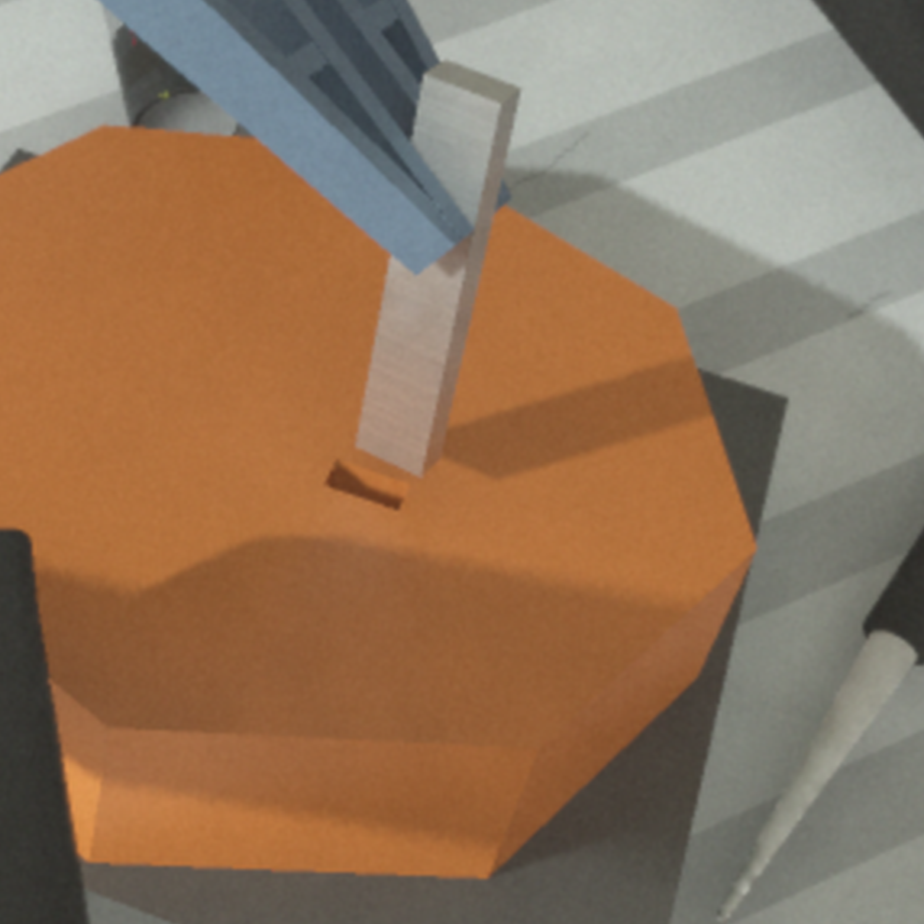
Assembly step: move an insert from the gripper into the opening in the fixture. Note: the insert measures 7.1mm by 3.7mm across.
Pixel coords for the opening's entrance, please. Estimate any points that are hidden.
(367, 484)
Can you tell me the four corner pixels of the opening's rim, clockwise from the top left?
(336, 459), (410, 484), (398, 511), (323, 485)
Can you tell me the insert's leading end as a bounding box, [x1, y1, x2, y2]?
[355, 428, 440, 477]
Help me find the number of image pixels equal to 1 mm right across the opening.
10.6
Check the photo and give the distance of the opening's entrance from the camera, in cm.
18.6 cm
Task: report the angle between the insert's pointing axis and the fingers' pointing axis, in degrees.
55.6°
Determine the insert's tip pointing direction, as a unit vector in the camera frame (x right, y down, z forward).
[-0.10, 0.76, 0.64]
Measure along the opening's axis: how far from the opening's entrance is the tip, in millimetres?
3.1 mm
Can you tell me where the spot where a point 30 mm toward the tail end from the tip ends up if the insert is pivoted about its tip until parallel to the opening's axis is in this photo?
(468, 190)
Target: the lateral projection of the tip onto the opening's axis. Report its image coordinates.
(373, 461)
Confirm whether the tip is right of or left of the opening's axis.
right
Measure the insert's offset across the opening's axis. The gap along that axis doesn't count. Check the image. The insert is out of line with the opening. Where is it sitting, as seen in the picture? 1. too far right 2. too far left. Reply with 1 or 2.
1
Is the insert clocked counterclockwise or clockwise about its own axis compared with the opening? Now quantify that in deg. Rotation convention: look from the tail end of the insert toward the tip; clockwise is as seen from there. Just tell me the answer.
clockwise, 14.7°
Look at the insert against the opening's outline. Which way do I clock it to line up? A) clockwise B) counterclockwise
B
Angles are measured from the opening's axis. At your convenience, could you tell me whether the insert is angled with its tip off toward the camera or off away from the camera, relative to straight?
Toward
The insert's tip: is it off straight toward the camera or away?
Toward, by 4.4°.
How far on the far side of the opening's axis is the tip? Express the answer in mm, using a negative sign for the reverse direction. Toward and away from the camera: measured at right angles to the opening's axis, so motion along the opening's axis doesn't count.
2.1
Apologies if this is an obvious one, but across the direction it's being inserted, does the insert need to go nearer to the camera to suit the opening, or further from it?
nearer
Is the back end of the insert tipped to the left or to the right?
left
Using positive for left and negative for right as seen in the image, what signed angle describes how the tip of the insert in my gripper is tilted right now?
-2.9°
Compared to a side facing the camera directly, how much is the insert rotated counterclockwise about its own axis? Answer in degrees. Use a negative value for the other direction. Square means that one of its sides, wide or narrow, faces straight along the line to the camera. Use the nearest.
-23.0
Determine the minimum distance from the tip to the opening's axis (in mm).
2.9 mm
